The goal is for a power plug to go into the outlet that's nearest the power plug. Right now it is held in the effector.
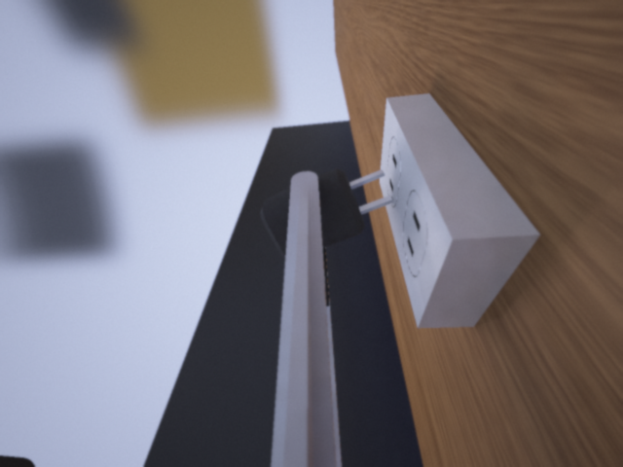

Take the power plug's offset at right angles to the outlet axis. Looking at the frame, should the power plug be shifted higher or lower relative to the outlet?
Higher
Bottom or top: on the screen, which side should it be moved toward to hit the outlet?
top
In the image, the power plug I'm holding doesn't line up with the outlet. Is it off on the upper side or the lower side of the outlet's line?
lower
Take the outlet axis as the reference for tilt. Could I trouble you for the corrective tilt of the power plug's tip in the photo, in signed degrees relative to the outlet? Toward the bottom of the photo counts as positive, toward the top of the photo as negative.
+18°
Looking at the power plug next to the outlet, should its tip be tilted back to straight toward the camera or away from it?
Its tip should be tilted back away from the camera.
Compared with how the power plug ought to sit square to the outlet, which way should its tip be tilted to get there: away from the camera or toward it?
Away from the camera
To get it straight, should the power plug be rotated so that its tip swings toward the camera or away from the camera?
Away from the camera
